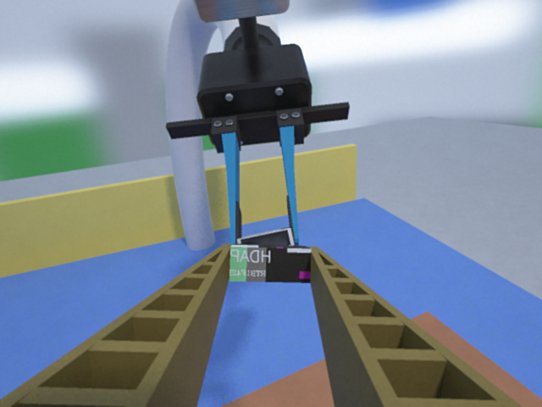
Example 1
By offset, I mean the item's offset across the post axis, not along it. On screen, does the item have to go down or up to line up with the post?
Up

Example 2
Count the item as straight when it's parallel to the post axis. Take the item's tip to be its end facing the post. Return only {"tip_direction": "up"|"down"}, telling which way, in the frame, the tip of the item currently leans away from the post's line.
{"tip_direction": "up"}

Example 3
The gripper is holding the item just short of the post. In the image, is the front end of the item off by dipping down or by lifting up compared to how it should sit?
up

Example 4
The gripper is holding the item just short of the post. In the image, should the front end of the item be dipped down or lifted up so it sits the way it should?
down

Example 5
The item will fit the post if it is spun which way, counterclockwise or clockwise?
counterclockwise

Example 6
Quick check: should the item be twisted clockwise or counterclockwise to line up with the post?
counterclockwise

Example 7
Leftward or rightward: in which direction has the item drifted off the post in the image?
Rightward

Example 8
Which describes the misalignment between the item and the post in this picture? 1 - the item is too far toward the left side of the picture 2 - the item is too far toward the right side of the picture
2
